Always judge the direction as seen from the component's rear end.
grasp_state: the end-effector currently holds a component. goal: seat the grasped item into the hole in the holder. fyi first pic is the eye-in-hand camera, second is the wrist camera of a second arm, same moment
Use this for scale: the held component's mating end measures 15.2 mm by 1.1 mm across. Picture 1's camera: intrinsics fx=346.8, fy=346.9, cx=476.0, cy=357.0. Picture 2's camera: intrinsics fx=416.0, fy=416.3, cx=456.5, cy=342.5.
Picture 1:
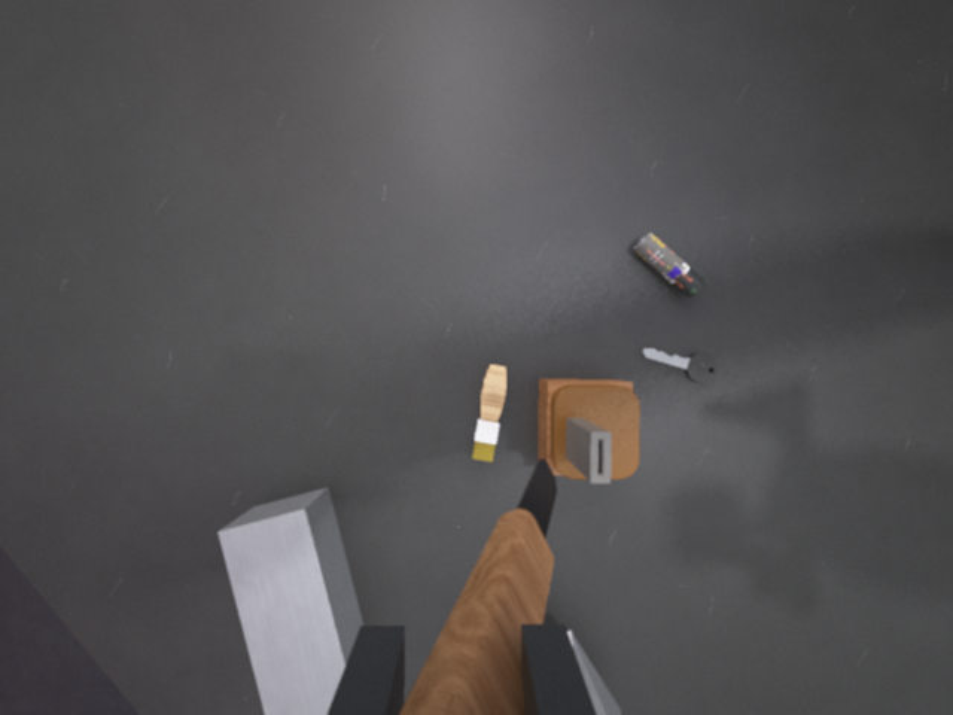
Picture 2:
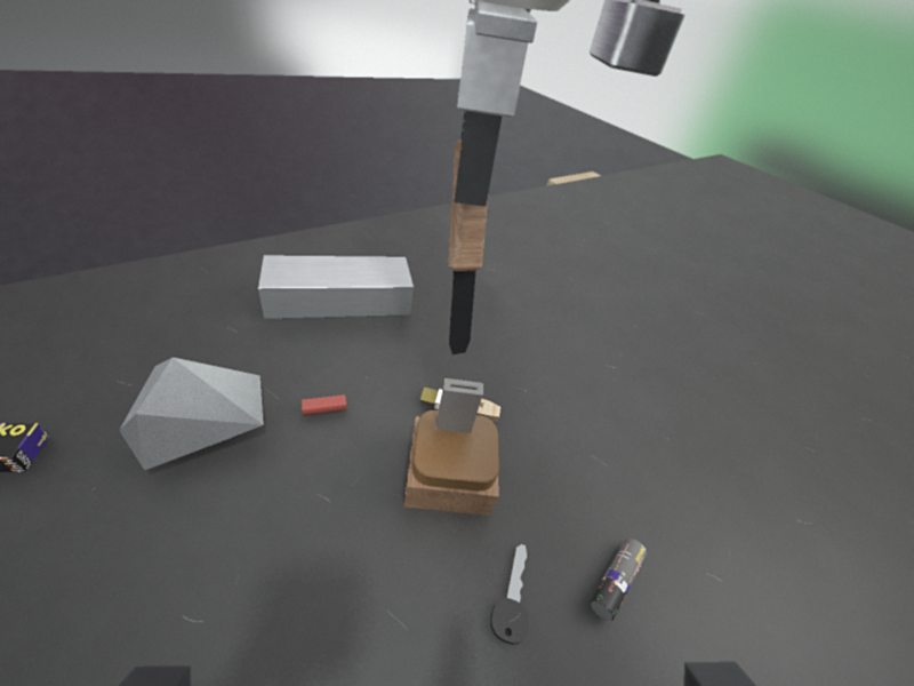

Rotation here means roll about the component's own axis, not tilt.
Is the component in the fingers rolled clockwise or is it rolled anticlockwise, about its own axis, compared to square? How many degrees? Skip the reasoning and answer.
Anticlockwise, 30 degrees
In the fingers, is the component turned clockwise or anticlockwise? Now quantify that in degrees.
Anticlockwise, 30 degrees
